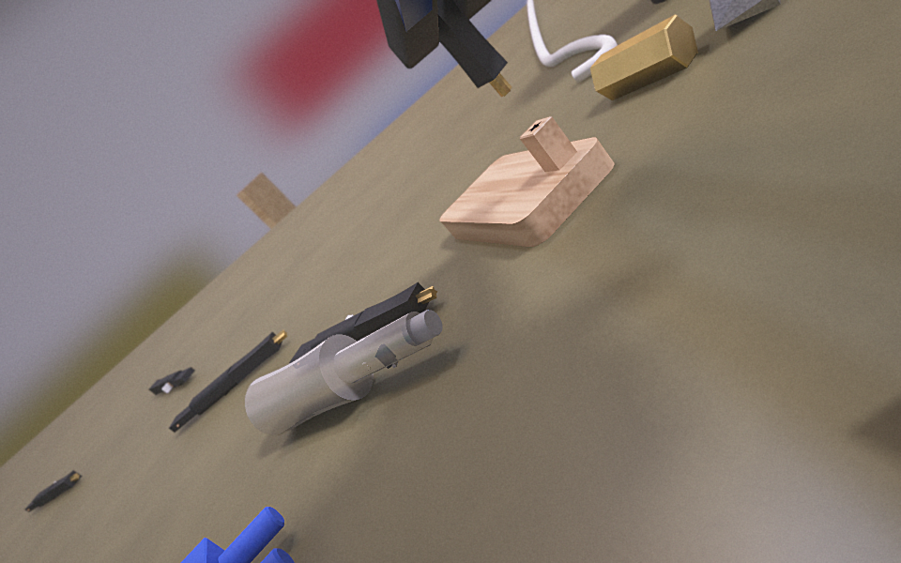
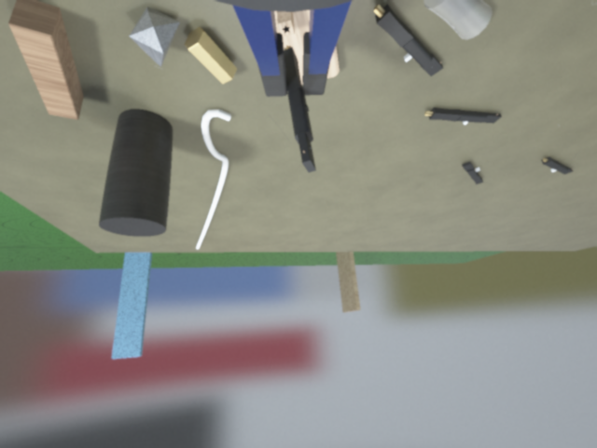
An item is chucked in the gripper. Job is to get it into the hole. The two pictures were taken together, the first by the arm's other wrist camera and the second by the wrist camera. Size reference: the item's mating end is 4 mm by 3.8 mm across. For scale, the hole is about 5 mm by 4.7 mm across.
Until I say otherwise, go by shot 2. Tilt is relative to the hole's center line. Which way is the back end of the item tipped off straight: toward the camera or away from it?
The back end is tipped toward the camera.
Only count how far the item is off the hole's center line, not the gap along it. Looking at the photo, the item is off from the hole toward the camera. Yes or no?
No
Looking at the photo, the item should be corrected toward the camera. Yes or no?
Yes
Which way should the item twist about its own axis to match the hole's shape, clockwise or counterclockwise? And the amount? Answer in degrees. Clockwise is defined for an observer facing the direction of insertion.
Can't tell exactly from this view: somewhere between 20° clockwise and 15° counterclockwise. A closer look or another angle would help.
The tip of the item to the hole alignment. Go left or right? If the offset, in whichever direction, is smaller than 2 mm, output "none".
none
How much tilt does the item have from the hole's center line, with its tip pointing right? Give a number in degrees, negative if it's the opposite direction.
-4
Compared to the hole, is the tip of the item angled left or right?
Left.
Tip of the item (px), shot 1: (507, 92)
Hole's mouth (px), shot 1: (534, 127)
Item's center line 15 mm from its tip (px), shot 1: (471, 51)
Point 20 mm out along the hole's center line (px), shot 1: (492, 69)
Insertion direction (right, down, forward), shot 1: [0.64, 0.69, 0.35]
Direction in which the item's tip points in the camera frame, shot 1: [0.68, 0.63, 0.37]
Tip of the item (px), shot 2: (287, 47)
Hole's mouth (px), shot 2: (286, 29)
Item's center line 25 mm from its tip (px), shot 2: (294, 82)
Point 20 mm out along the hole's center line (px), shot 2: (288, 56)
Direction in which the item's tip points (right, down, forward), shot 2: [-0.14, -0.92, 0.35]
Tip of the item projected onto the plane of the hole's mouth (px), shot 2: (286, 31)
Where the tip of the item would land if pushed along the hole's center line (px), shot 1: (532, 127)
